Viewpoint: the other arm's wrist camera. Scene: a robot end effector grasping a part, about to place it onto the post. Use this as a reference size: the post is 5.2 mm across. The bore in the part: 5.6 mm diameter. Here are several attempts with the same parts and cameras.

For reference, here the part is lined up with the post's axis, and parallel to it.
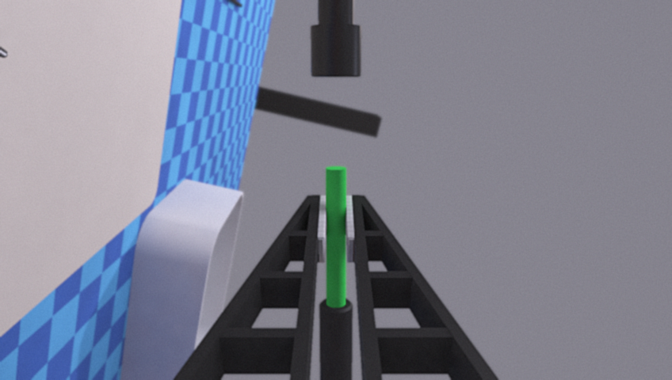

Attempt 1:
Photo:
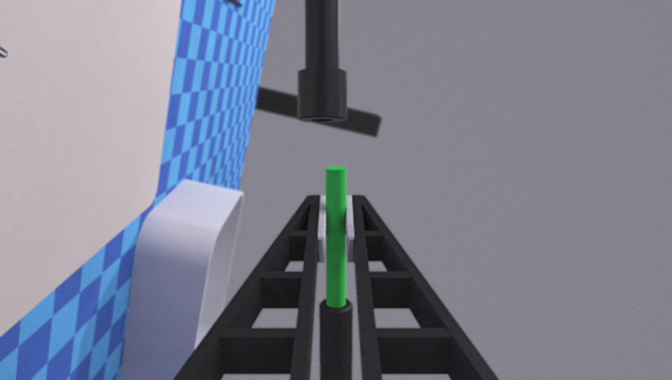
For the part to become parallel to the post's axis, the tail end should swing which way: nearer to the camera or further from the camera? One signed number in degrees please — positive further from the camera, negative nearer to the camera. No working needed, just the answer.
-11

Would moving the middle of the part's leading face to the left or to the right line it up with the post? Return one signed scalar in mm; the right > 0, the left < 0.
3.3

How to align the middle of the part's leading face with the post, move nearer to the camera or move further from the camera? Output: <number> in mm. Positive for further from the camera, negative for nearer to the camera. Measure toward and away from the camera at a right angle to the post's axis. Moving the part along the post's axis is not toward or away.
0.1
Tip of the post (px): (336, 168)
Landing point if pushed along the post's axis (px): (322, 168)

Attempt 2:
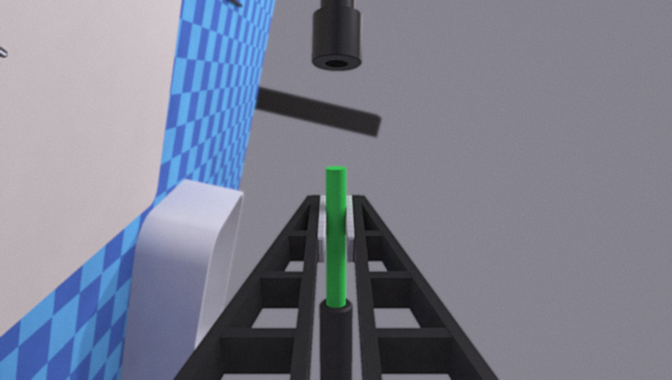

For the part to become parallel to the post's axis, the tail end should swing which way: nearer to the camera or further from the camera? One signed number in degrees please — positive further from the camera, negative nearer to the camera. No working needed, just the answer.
-17

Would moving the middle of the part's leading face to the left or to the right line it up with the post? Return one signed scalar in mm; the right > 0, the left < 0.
-0.2

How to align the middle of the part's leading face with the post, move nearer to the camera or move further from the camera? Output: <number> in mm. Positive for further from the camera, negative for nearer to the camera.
0.1
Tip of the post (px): (336, 168)
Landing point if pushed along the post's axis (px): (336, 168)

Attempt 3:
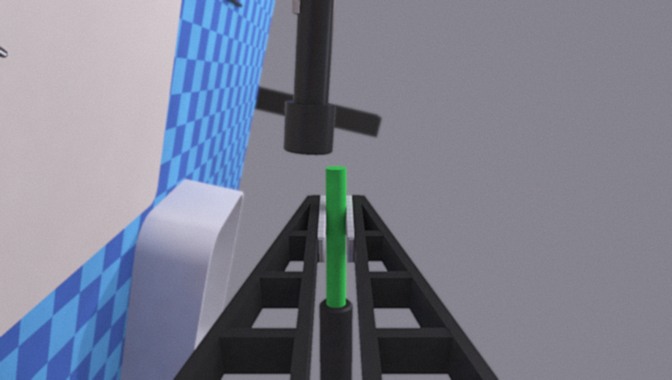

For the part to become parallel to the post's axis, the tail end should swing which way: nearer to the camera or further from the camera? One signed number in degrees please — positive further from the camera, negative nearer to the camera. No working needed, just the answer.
1

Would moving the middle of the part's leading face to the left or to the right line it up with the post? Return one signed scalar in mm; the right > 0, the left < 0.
6.9

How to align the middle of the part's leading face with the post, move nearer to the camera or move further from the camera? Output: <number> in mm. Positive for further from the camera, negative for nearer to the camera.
2.2
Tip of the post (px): (336, 168)
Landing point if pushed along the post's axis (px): (308, 169)

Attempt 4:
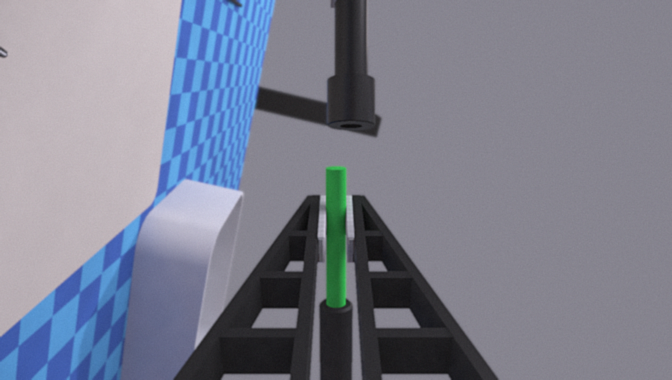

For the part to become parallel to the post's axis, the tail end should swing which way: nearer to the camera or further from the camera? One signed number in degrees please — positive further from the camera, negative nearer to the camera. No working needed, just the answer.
-17

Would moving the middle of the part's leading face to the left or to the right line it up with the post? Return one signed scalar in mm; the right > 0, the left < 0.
-3.7

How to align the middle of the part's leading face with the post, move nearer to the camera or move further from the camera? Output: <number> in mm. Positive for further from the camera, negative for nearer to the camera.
-1.2
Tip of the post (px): (336, 168)
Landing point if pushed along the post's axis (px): (350, 167)

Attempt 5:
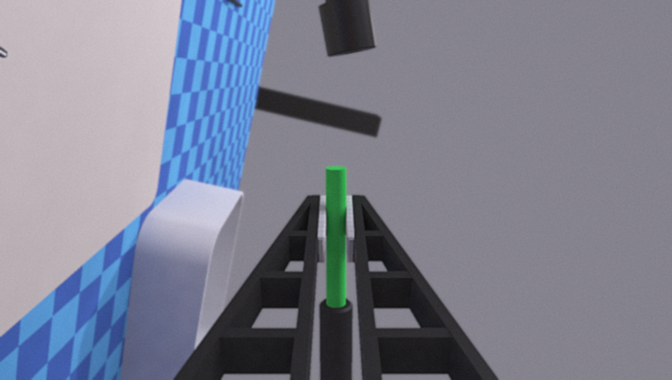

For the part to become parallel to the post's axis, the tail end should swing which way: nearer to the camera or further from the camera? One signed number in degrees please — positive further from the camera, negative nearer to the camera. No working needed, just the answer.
0

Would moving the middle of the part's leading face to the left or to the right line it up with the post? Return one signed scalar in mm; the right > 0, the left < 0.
-3.8

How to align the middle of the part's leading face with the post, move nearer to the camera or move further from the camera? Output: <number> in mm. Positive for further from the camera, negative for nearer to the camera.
-1.3
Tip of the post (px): (336, 168)
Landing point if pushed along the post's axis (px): (351, 167)
